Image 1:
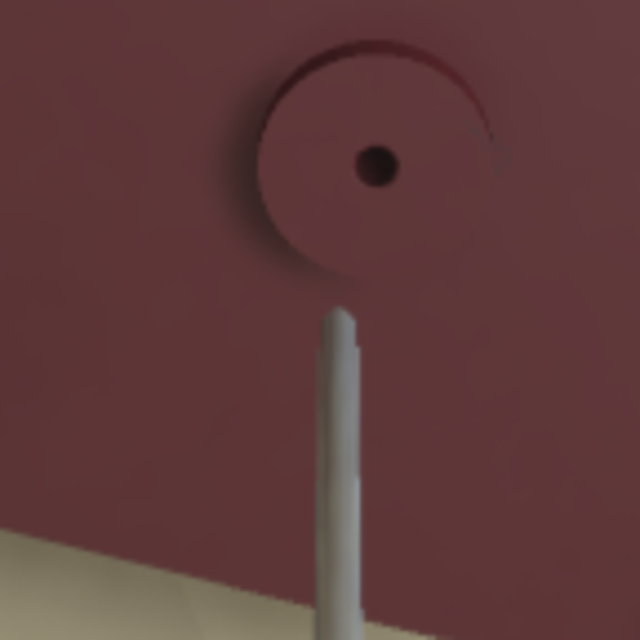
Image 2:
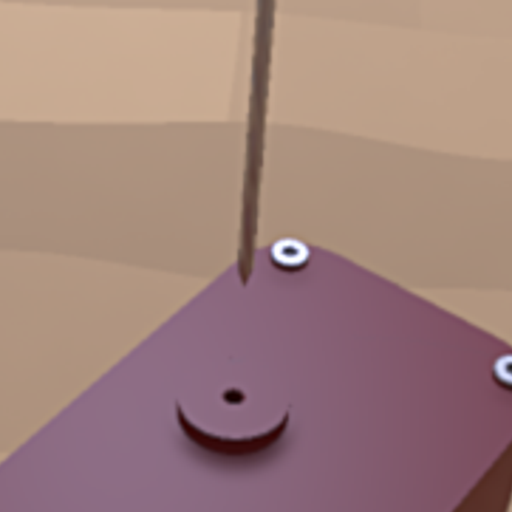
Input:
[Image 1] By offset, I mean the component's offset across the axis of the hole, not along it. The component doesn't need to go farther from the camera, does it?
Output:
No, it doesn't.

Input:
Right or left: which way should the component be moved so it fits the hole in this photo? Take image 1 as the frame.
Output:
right

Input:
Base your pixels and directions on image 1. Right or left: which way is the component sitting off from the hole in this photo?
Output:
left
